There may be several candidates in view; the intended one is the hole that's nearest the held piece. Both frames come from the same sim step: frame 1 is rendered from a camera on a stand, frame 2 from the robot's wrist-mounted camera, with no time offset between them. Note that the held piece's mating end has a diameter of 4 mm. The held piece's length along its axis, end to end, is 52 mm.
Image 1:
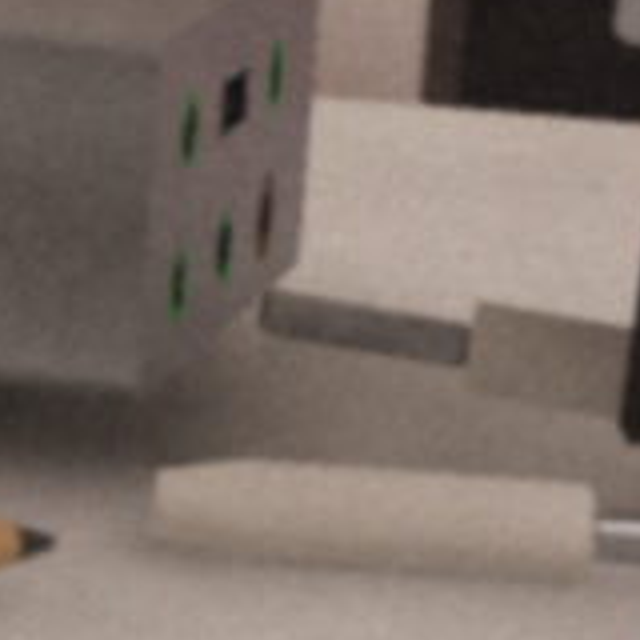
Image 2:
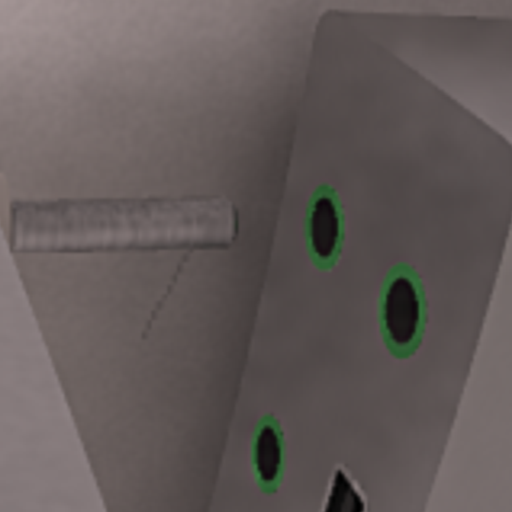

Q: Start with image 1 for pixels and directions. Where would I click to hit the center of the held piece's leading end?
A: x=261, y=309

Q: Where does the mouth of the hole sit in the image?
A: x=177, y=285

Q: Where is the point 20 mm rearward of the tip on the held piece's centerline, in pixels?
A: x=494, y=351

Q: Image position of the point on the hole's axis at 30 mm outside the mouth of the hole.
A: x=526, y=328

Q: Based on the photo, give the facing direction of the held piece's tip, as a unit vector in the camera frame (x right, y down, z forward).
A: [-0.96, -0.14, 0.23]

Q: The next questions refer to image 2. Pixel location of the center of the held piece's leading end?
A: x=232, y=221

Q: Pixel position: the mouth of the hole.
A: x=324, y=227

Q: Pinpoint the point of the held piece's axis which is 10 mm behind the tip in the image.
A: x=106, y=224

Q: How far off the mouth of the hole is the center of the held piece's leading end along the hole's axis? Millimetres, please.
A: 7 mm

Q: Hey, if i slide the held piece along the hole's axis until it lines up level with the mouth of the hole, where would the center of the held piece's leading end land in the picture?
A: x=317, y=221

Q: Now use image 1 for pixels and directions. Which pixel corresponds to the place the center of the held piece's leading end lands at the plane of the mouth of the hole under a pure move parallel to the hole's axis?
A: x=177, y=299

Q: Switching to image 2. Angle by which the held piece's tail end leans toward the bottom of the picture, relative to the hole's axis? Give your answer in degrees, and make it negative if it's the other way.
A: 1.2

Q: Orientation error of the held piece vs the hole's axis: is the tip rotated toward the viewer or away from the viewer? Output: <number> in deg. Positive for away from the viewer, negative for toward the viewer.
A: -4.6

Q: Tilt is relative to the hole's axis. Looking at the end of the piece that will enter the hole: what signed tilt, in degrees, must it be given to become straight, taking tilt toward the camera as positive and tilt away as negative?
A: -4.6°

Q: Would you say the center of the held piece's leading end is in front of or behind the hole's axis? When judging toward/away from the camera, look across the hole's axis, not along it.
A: behind
